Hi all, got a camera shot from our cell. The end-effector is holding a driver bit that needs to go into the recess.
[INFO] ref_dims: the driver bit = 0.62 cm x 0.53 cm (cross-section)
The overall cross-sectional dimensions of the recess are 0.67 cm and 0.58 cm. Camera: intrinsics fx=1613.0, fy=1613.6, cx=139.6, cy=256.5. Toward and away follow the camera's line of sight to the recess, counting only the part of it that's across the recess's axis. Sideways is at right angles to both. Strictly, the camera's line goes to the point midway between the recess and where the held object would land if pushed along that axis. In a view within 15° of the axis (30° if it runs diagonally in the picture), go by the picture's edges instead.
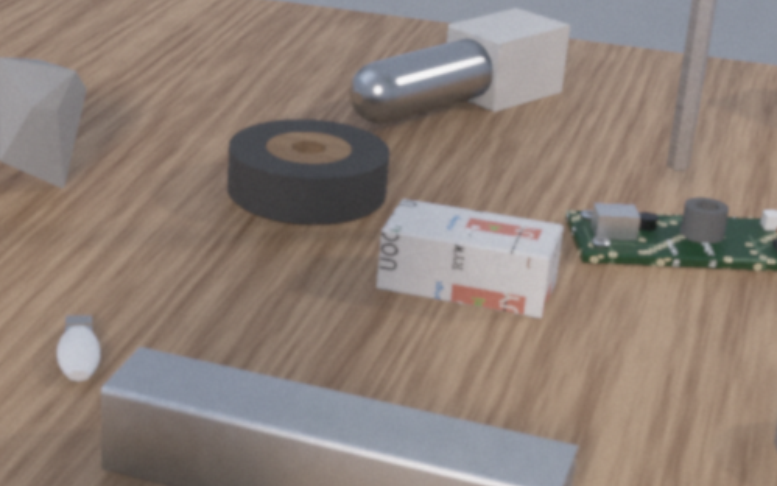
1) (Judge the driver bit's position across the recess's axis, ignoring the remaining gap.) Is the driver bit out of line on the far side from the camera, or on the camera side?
On the far side from the camera, 2 mm.
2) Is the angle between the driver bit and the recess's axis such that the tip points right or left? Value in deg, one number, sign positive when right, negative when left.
0
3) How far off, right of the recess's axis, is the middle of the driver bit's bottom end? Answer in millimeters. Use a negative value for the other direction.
-9
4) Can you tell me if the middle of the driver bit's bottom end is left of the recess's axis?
Yes
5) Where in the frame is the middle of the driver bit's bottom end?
(677, 167)
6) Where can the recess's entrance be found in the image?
(706, 205)
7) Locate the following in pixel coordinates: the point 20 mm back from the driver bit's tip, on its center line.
(689, 96)
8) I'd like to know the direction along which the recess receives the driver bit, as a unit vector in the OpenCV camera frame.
[-0.01, 0.90, 0.43]
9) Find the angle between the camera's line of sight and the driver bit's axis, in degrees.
69
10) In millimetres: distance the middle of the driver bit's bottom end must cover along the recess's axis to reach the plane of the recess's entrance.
9 mm
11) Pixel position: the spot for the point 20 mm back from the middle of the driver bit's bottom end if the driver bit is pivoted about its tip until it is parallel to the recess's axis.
(689, 96)
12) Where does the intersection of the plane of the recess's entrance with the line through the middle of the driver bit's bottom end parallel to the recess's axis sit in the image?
(672, 198)
